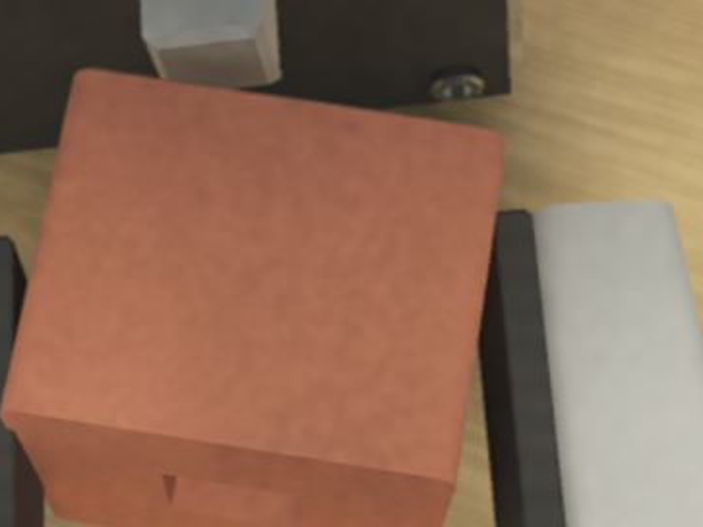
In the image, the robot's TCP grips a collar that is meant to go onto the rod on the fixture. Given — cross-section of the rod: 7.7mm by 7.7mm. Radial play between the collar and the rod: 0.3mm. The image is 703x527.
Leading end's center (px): (290, 188)
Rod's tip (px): (213, 67)
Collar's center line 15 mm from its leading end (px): (250, 409)
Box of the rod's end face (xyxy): [155, 37, 268, 95]
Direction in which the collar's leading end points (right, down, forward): [0.16, -0.95, 0.27]
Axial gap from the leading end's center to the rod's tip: 8.9 mm
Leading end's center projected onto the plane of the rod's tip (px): (282, 63)

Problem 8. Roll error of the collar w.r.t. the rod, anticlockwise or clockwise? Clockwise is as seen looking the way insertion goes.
Clockwise

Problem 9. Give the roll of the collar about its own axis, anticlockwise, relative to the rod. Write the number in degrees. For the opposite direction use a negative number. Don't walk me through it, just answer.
-8

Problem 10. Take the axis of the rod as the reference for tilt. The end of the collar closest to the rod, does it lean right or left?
It leans right.

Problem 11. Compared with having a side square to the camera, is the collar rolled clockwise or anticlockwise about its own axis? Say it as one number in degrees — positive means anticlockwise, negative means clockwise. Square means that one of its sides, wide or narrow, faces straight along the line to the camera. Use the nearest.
4

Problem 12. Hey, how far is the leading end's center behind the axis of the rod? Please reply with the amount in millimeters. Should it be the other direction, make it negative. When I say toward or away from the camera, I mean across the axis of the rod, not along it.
0.1
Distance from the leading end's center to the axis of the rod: 4.5 mm
